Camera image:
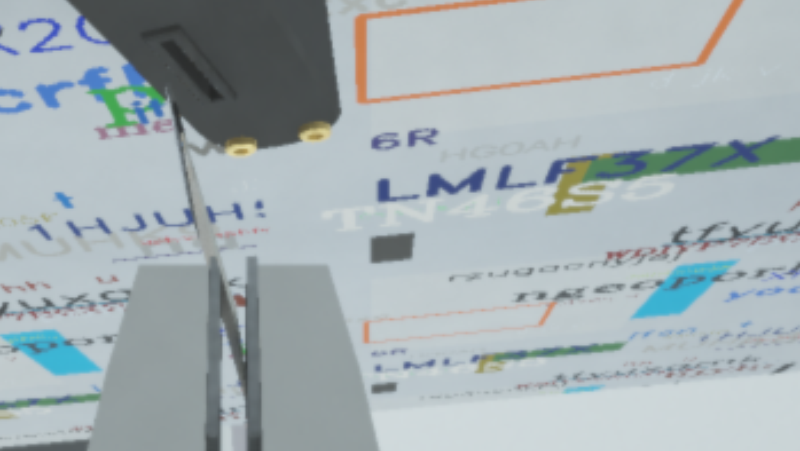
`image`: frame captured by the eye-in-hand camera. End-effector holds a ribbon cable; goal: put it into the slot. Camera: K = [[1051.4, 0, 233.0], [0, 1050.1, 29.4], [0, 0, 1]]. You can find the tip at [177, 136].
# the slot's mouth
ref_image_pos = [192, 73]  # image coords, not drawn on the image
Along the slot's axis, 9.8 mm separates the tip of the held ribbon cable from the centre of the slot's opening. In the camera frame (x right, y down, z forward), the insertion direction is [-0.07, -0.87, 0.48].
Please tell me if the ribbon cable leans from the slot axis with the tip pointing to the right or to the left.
left

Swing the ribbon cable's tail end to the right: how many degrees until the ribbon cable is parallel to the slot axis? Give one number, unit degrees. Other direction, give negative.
-9
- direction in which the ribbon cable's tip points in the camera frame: [-0.23, -0.57, 0.79]

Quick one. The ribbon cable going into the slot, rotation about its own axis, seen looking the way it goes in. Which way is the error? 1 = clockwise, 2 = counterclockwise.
1
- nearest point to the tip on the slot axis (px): [196, 138]

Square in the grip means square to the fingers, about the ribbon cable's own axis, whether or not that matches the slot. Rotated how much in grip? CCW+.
+6°

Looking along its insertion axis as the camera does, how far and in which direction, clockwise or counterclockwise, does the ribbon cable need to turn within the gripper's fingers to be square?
It needs to turn 6° clockwise in the fingers.

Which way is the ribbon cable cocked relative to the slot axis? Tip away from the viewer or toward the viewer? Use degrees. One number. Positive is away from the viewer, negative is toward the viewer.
25

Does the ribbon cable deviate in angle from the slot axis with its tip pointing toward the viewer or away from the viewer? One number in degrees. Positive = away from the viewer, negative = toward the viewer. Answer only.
25
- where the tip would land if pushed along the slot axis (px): [173, 70]
